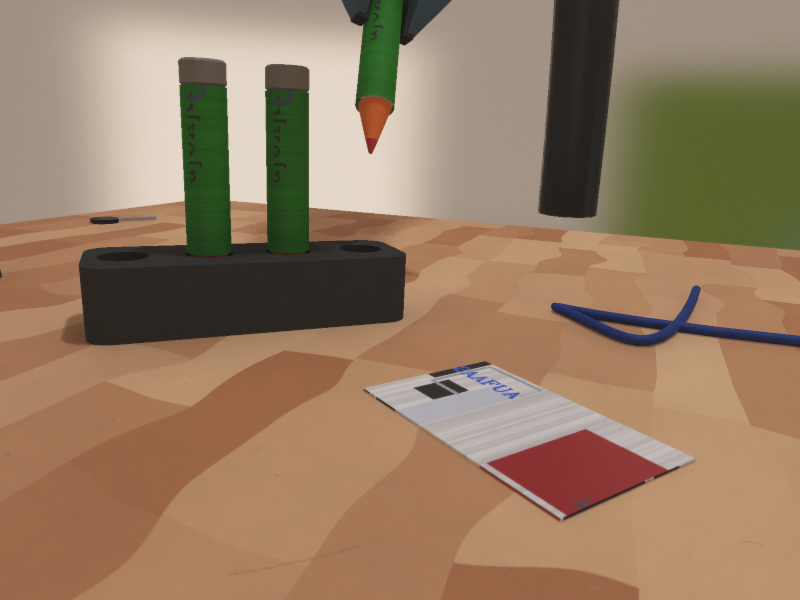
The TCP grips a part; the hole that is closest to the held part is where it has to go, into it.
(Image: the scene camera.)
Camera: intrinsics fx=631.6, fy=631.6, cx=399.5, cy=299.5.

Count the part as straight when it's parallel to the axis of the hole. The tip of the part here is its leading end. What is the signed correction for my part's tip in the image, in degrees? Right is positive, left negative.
3°

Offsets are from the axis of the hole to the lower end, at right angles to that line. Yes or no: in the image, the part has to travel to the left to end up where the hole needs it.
Yes

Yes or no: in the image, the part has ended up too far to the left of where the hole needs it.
No

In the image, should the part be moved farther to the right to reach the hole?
No

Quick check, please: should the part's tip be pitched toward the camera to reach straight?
No

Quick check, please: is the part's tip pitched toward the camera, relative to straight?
Yes

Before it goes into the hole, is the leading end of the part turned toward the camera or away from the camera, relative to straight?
toward
